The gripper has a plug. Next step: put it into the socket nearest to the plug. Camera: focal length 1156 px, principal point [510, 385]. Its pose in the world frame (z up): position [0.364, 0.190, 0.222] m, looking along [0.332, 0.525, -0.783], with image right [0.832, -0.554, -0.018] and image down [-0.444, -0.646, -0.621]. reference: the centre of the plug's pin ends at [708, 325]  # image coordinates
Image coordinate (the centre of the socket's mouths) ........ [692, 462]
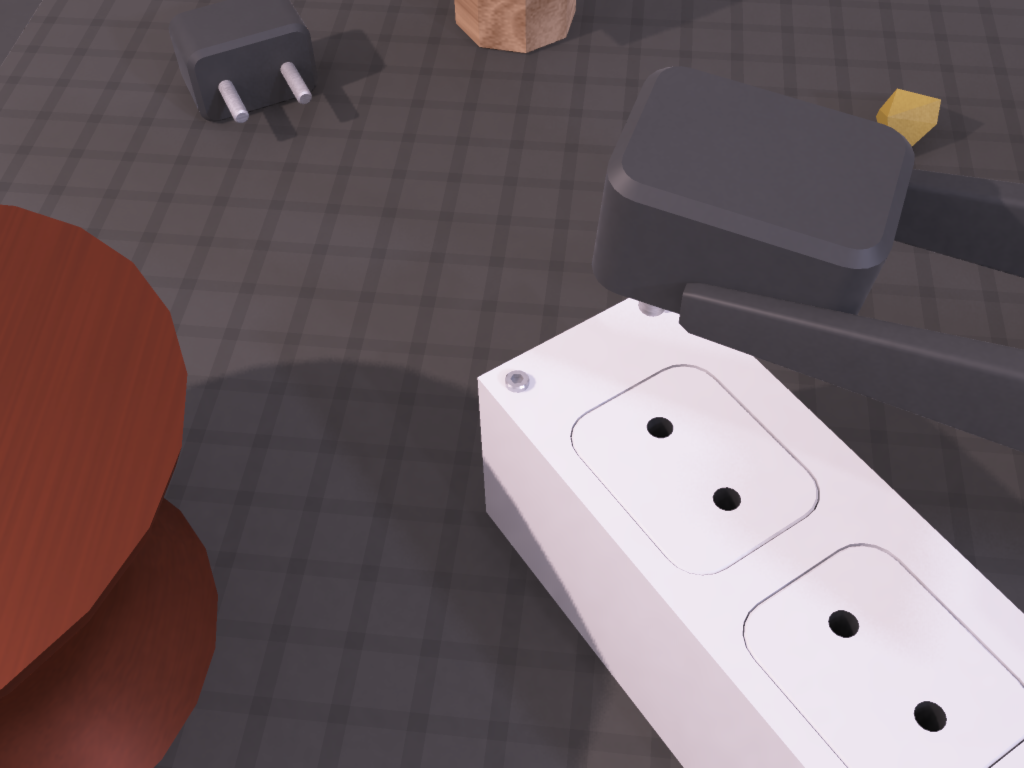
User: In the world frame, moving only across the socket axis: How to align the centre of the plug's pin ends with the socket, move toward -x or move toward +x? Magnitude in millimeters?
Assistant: -x, 0.2 mm

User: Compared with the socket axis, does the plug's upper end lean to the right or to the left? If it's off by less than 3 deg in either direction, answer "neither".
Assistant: Right

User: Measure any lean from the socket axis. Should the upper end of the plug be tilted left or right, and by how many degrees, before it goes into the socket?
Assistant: Left, 4.8 degrees

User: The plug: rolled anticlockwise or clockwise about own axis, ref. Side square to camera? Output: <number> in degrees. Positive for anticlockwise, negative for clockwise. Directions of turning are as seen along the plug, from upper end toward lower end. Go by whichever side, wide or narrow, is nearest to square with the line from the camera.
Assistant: -1.0

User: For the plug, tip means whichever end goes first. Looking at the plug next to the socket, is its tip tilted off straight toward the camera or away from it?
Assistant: Its tip is tilted off away from the camera.

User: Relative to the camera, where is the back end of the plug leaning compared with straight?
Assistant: Toward the camera

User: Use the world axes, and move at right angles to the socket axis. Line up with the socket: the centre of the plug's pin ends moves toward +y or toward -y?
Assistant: -y

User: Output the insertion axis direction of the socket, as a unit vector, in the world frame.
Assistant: [0.00, 0.00, -1.00]

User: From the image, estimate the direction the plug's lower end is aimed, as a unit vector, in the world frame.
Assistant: [0.03, 0.14, -0.99]

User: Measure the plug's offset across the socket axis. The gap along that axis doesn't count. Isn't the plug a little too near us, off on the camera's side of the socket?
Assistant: No

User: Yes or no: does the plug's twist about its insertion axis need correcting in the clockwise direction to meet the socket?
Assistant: Yes

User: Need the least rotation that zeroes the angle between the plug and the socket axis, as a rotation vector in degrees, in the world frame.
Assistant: [-8, 1, 0]
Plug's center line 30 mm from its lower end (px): [749, 202]
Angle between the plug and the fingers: 84.6 deg
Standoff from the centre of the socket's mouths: 35.3 mm
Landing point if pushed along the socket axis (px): [686, 454]
